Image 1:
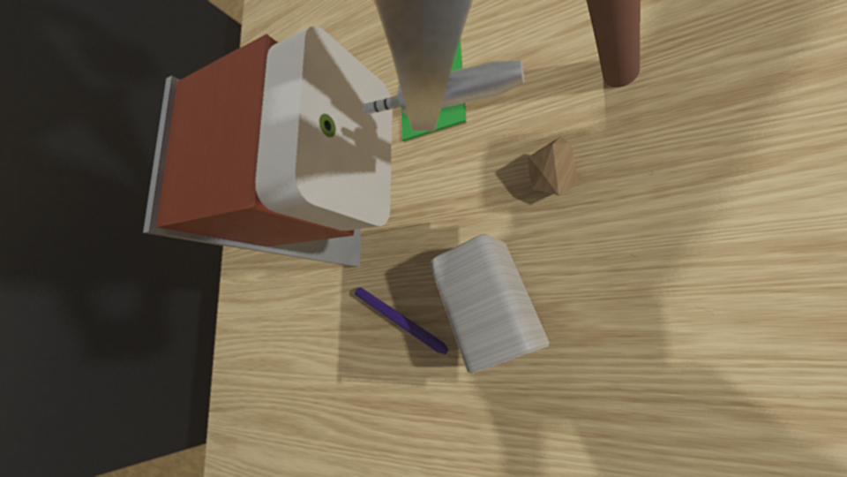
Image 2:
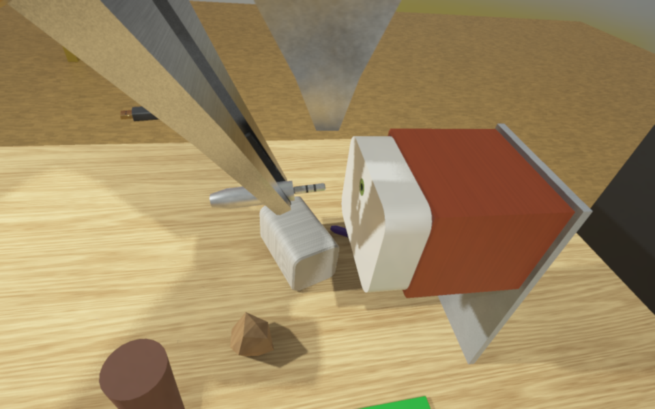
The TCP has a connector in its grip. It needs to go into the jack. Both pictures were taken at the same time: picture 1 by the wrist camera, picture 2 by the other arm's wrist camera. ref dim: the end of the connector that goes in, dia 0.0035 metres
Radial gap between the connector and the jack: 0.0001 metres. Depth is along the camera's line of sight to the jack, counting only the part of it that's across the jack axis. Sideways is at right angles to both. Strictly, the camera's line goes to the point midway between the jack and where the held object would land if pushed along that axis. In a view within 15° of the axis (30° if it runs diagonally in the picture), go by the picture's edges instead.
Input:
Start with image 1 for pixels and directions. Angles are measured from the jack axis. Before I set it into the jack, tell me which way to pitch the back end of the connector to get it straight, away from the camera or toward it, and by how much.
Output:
Toward the camera by 5.8°
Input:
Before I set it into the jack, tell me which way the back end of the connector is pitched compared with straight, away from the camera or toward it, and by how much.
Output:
Away from the camera by 5.8°
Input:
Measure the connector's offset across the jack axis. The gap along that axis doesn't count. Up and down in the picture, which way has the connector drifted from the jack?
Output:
Up
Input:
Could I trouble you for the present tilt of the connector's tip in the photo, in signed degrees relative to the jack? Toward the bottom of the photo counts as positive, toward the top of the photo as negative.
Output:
-4.0°
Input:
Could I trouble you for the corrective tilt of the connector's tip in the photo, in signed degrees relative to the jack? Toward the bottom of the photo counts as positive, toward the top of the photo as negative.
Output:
+4.0°
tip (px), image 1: (364, 109)
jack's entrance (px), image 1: (327, 125)
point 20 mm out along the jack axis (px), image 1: (374, 110)
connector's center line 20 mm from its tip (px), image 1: (422, 95)
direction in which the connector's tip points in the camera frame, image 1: [-0.92, 0.08, 0.38]
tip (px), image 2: (325, 186)
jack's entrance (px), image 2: (361, 187)
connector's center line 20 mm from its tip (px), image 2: (279, 192)
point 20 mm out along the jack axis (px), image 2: (318, 188)
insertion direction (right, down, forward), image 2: [0.98, -0.03, 0.18]
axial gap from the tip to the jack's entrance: 17.0 mm
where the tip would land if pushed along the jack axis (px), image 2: (362, 185)
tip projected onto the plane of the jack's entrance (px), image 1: (325, 122)
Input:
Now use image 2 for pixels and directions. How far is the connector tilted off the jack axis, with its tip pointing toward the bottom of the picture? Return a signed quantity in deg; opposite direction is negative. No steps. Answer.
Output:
-5.6
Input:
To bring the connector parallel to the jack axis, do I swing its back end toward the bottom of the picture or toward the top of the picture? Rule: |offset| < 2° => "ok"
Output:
up
